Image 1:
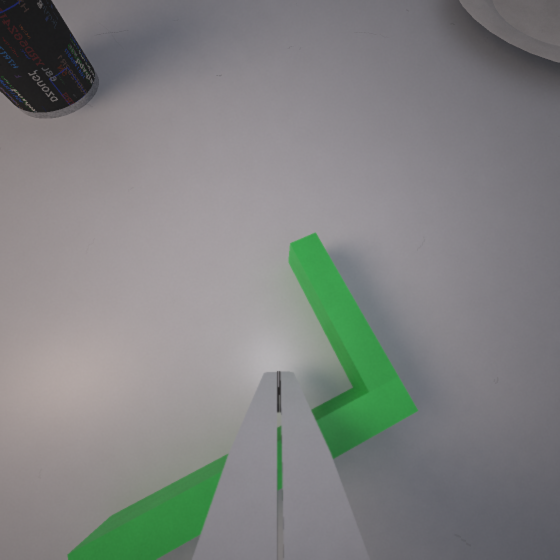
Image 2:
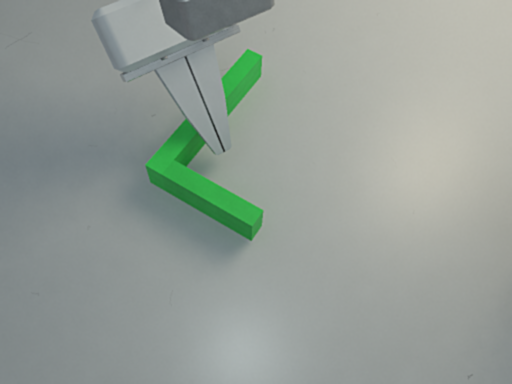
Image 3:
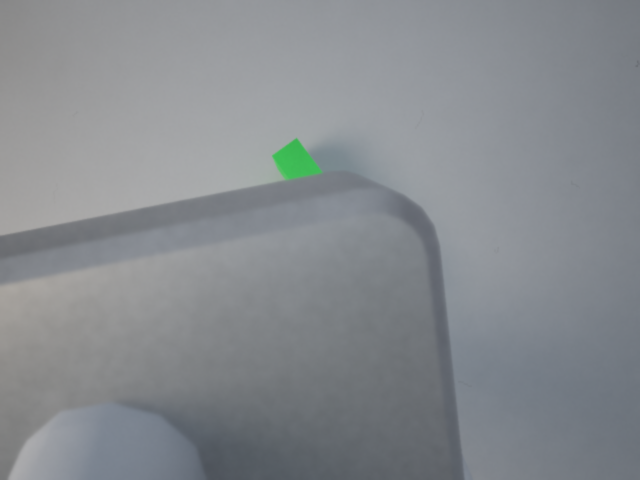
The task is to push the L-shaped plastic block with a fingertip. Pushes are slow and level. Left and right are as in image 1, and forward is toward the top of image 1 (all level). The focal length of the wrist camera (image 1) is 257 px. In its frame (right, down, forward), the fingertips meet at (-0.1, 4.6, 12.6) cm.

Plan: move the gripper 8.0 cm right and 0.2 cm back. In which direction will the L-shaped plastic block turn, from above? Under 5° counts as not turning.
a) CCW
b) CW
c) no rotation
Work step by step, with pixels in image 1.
The push goes from (278, 375) to (443, 380).
In image 1, it goes mostly right.
The center of mass is at (288, 403).
The push's line passes above the center of mass.
Pushing right, above the center of mass, turns it clockwise.
Answer: b

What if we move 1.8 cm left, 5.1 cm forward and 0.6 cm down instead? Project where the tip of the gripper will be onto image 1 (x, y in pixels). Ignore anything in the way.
(247, 279)

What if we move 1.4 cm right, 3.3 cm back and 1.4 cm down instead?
(307, 444)
